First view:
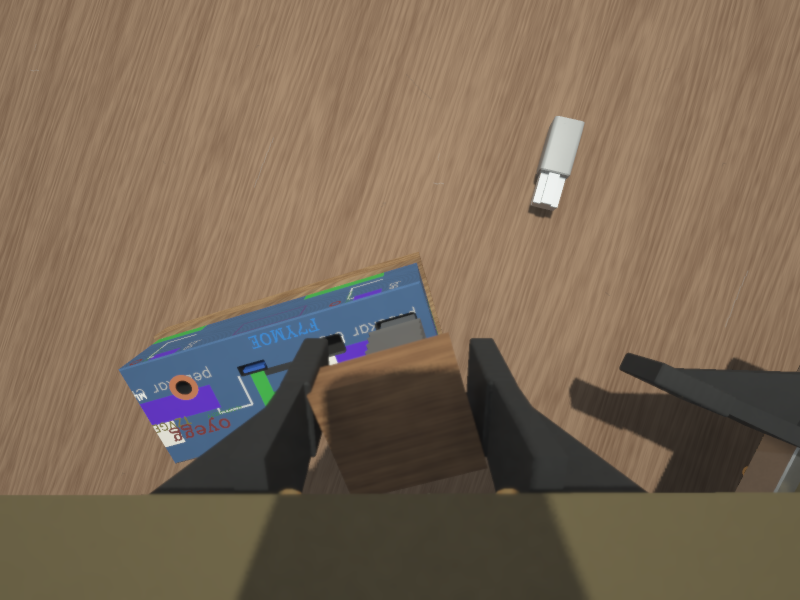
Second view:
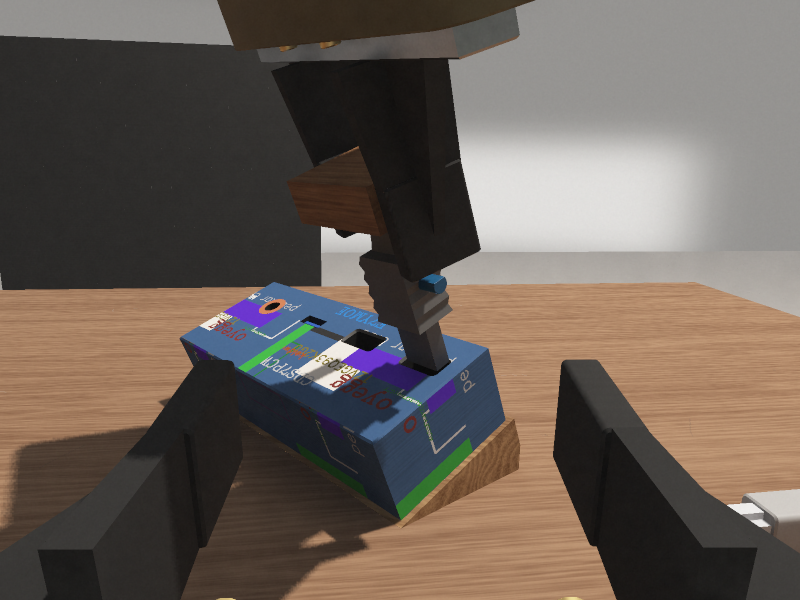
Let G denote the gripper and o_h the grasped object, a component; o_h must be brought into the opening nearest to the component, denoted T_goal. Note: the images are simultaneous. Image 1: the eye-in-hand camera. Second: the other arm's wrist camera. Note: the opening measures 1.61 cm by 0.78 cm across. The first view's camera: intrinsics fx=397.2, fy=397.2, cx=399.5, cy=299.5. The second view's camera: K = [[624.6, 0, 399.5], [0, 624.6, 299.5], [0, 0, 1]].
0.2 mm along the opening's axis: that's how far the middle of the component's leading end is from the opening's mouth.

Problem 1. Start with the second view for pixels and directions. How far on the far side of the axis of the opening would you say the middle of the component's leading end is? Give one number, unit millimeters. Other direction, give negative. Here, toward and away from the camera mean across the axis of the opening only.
-1

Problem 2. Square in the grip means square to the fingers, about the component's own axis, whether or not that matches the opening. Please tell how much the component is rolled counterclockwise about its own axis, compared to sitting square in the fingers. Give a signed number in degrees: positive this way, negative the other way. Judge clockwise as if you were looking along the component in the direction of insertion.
+17

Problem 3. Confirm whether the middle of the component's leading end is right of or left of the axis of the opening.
Right

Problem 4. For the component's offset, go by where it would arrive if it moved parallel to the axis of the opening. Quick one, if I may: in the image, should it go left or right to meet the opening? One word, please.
left

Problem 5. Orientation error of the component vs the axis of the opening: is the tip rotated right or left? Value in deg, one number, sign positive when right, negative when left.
0

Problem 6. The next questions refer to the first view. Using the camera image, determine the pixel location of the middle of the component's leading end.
[399, 324]

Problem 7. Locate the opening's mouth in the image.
[397, 327]

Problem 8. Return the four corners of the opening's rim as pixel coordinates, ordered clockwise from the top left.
[375, 323], [413, 313], [419, 330], [381, 340]

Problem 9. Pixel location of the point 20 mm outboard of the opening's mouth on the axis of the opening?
[397, 348]

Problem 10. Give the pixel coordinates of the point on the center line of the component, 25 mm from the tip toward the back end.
[400, 352]

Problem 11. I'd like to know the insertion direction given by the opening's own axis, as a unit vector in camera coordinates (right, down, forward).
[0.00, -0.33, 0.94]

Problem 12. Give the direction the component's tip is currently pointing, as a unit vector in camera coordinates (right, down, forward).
[0.00, -0.33, 0.94]

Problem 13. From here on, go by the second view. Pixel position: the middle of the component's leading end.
[428, 361]

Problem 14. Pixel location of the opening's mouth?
[424, 361]

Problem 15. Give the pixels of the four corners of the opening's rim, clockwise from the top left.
[399, 362], [415, 349], [449, 361], [433, 375]

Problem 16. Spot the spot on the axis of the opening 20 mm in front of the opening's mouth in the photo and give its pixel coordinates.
[408, 310]

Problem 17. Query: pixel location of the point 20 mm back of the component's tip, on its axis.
[412, 309]

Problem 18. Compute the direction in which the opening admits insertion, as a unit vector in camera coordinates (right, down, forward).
[0.26, 0.85, 0.45]

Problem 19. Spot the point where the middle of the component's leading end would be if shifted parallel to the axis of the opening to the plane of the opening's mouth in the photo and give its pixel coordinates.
[428, 361]

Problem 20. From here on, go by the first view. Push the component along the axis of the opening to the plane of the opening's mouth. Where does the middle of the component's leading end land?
[399, 324]

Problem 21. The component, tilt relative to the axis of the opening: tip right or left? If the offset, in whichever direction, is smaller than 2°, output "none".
none

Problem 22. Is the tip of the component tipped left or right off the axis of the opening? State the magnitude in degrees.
0°
